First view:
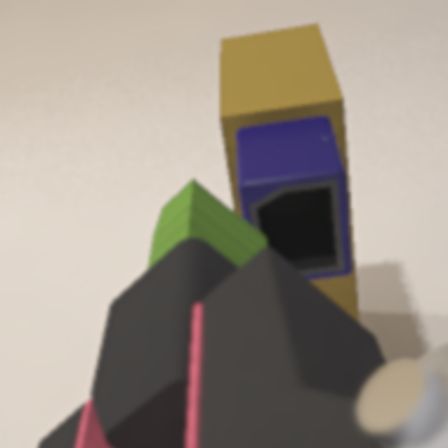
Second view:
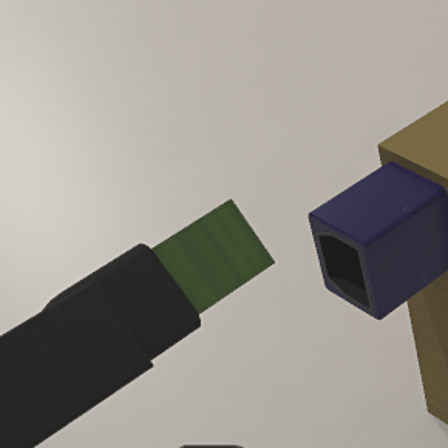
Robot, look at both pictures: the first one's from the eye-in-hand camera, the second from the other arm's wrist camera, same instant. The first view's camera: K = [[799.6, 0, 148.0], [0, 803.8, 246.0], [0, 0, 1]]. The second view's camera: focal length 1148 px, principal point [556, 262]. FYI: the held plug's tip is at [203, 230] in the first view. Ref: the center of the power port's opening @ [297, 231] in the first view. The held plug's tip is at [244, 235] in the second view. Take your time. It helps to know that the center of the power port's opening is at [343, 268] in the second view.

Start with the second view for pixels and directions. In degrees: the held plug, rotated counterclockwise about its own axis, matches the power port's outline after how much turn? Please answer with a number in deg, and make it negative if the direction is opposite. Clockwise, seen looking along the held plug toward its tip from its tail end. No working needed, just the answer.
-38.2

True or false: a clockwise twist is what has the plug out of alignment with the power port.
False

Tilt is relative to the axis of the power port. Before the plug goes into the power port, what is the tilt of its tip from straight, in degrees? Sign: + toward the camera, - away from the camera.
+2.7°

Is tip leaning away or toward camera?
toward

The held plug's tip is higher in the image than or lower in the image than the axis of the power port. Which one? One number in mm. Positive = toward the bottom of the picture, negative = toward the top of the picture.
-14.8

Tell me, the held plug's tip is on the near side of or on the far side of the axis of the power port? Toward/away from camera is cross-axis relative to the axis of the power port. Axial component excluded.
far side

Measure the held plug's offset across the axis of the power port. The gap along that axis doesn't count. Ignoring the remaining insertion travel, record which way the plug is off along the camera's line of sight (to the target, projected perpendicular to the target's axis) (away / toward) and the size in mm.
Away, 4.3 mm
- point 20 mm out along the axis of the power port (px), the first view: [308, 309]
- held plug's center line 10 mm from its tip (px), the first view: [200, 273]
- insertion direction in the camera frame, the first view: [0.08, -0.53, 0.85]
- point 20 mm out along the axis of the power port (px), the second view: [257, 327]
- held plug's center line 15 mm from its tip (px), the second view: [175, 280]
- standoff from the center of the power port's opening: 10.4 mm
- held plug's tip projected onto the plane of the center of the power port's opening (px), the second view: [289, 207]
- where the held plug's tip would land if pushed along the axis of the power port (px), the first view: [204, 195]

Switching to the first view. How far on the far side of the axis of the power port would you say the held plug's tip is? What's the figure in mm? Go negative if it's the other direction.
-7.3
